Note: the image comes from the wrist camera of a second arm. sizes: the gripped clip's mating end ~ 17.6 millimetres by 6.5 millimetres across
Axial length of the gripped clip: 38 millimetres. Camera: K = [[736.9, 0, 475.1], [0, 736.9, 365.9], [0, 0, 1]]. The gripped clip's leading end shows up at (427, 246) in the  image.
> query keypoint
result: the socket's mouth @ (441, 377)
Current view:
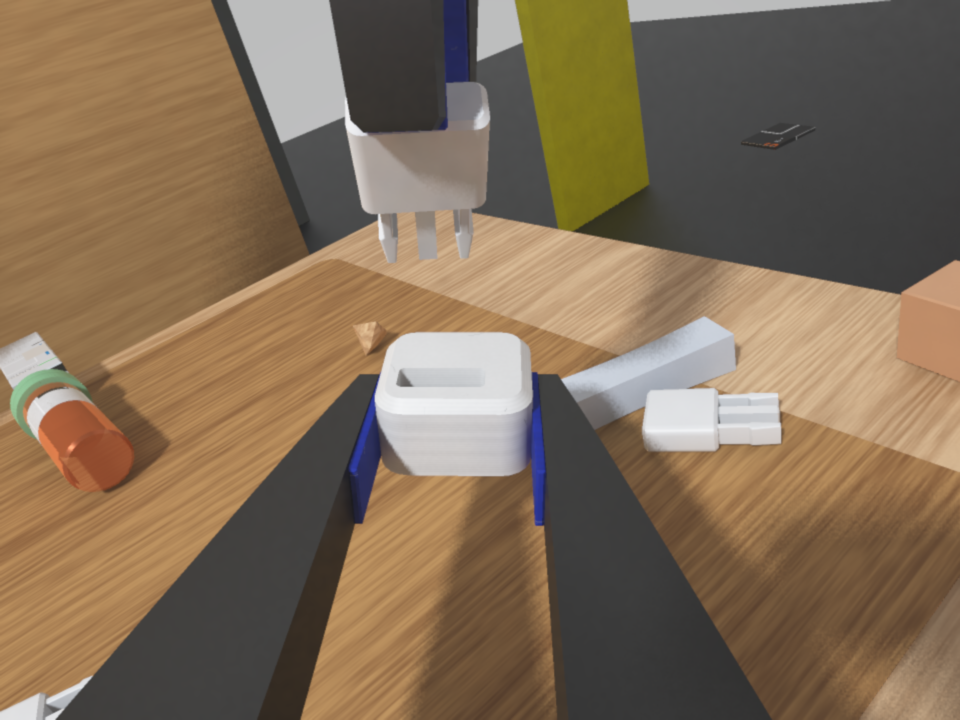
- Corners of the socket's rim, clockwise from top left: (399, 367), (485, 368), (484, 387), (395, 386)
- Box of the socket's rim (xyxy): [395, 367, 485, 387]
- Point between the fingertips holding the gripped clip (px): (420, 131)
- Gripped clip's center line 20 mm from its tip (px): (422, 181)
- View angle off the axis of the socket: 57 degrees
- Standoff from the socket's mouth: 26.8 mm
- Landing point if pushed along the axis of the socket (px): (434, 362)

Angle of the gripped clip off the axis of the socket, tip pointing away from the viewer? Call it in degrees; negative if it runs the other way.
33

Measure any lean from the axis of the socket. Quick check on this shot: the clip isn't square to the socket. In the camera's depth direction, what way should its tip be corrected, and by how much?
Toward the camera, 33°

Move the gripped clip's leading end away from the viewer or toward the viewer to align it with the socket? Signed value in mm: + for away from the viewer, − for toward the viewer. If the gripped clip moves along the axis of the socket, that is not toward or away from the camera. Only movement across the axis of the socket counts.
-6.2

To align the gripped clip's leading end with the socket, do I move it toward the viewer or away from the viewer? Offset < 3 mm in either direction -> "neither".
Toward

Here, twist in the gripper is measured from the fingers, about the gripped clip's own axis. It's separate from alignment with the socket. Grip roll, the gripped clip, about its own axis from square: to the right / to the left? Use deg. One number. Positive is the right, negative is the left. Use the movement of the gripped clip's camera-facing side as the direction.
20

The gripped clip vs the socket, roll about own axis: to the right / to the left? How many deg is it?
7 degrees right

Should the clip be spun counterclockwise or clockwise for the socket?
Clockwise
